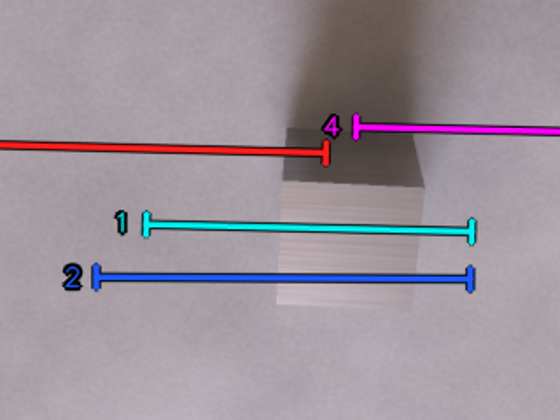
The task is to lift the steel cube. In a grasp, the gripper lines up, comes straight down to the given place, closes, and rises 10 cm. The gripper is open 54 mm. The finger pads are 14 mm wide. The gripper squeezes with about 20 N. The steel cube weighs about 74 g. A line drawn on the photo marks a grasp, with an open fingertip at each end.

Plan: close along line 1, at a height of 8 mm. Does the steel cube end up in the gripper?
Yes.
